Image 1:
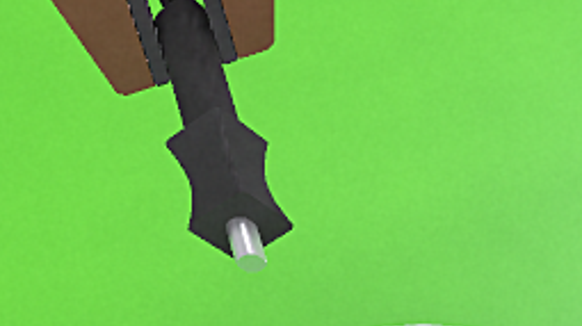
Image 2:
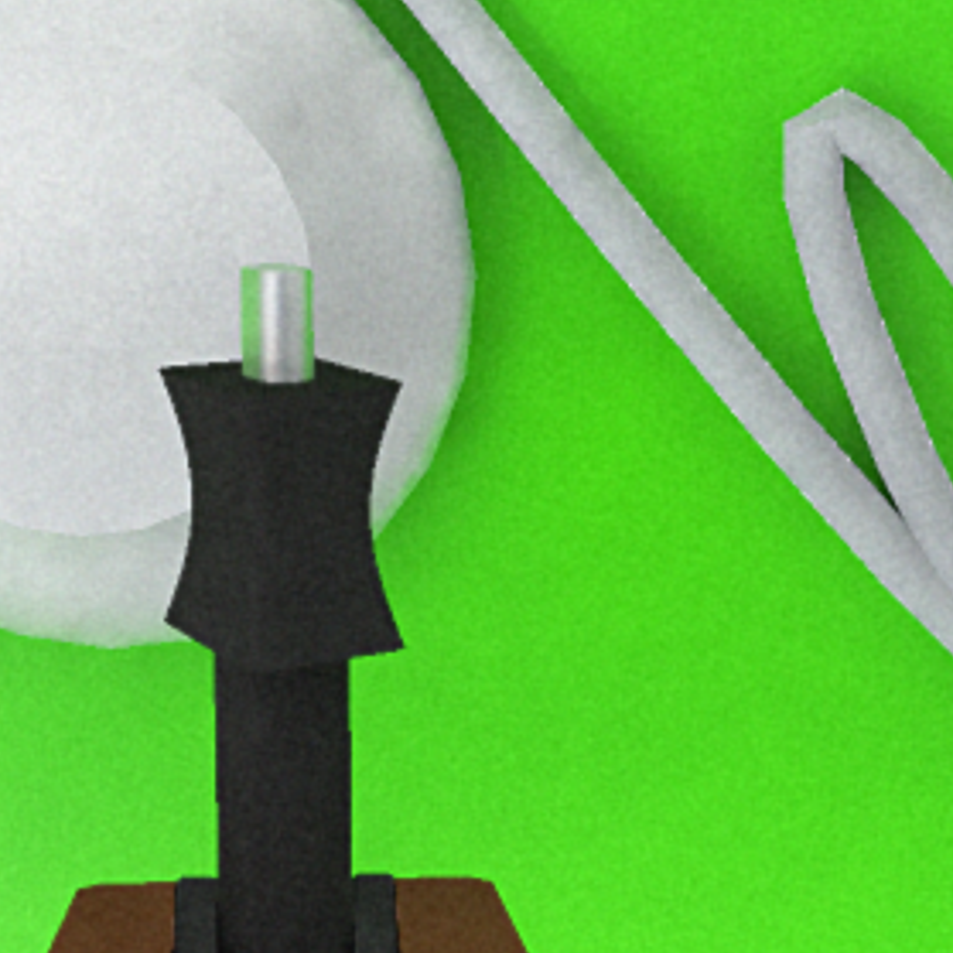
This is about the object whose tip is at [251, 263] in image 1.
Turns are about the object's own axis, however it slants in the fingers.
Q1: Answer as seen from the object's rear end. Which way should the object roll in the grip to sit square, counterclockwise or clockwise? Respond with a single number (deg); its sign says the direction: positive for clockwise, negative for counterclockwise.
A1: -25

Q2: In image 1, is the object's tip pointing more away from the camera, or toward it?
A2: Toward

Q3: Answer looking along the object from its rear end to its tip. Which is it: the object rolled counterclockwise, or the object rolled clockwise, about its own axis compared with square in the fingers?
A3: Clockwise

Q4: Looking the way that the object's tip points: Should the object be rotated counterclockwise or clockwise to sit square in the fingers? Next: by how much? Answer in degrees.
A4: 25° counterclockwise
